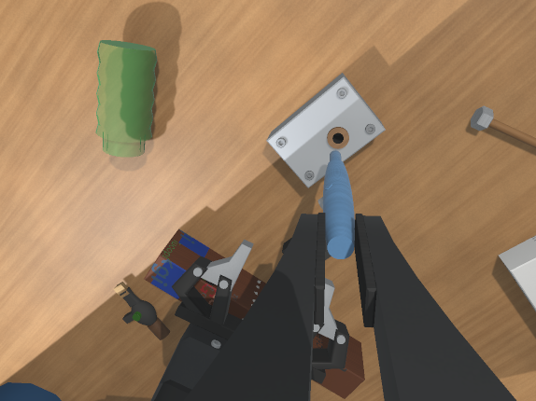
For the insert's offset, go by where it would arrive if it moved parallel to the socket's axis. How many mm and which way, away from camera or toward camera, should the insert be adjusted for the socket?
3.5 mm toward the camera.

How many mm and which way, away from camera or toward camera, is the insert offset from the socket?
3.5 mm away from the camera.

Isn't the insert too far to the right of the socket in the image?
No
